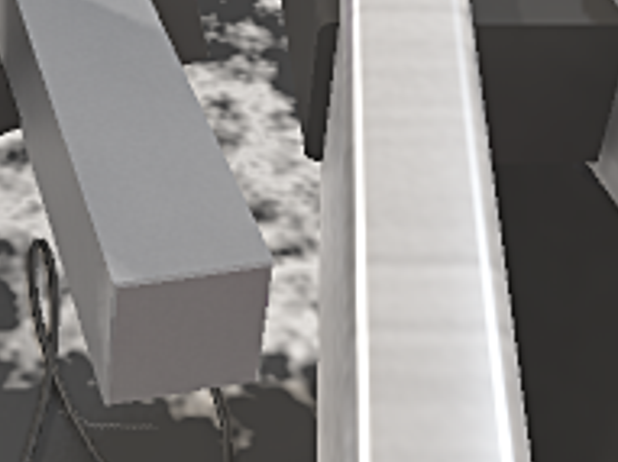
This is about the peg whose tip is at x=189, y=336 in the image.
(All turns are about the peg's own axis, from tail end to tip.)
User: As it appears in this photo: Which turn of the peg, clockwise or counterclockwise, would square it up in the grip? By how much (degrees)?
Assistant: Counterclockwise, 16°
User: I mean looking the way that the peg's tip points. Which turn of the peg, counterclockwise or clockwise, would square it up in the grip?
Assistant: Clockwise
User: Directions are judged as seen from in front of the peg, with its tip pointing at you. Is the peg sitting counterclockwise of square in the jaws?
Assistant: No
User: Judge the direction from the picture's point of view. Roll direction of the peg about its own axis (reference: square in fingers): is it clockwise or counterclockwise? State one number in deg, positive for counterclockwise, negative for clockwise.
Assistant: -16
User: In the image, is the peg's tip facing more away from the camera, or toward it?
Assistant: Toward
